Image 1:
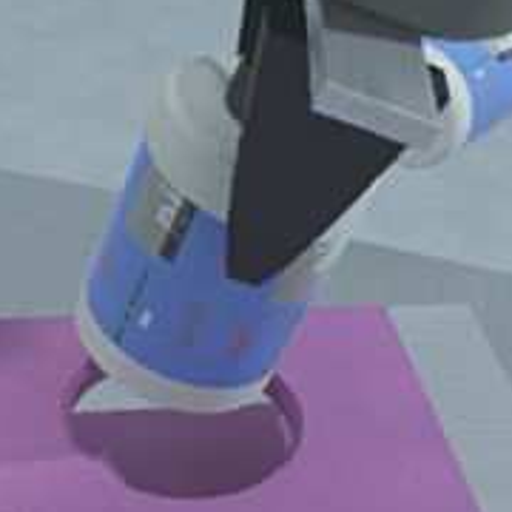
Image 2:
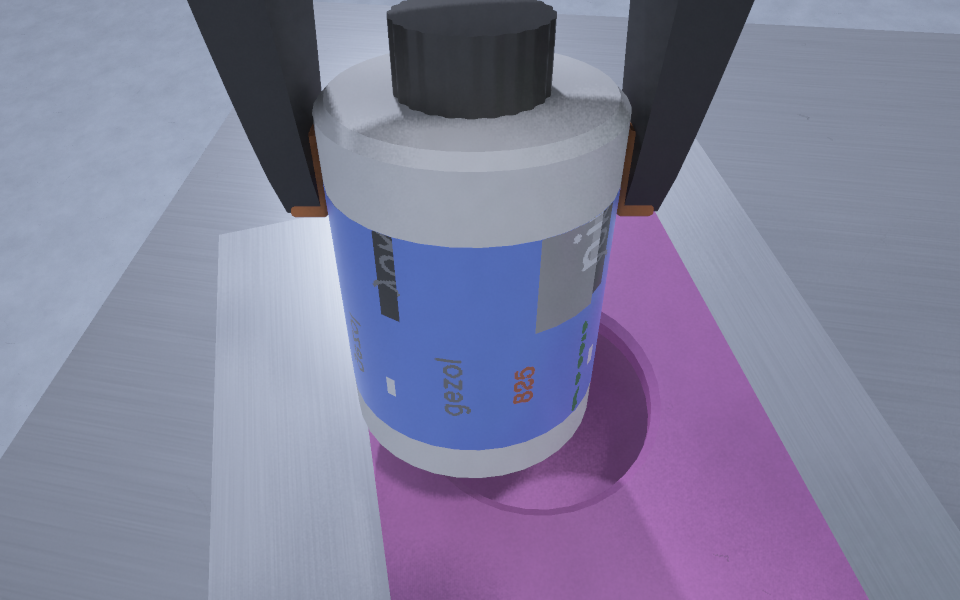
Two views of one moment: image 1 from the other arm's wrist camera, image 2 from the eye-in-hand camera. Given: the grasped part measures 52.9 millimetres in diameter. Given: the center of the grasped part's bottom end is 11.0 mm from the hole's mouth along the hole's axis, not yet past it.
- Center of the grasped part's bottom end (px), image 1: (171, 340)
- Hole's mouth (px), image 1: (182, 413)
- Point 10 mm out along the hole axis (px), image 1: (185, 382)
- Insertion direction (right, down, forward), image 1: [-0.08, 0.78, 0.62]
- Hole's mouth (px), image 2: (535, 391)
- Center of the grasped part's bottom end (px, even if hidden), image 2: (473, 388)
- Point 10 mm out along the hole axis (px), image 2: (536, 372)
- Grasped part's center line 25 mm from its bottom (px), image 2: (473, 305)
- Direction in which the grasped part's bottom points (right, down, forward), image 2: [0.00, 0.79, 0.61]
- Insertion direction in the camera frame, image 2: [0.06, 0.60, 0.80]
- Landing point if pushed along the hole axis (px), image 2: (476, 409)
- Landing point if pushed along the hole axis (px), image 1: (168, 374)

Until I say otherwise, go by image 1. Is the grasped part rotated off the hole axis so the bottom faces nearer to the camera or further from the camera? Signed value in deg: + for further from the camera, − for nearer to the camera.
3

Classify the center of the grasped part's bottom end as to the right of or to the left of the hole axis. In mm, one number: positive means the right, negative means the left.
-4

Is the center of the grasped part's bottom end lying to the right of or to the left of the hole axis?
Left

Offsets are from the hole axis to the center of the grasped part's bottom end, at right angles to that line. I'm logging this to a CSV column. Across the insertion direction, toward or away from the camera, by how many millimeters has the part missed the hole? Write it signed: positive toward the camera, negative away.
-15

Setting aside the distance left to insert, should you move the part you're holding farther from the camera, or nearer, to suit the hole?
Nearer

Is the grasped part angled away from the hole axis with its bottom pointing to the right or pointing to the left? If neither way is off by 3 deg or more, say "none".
Left
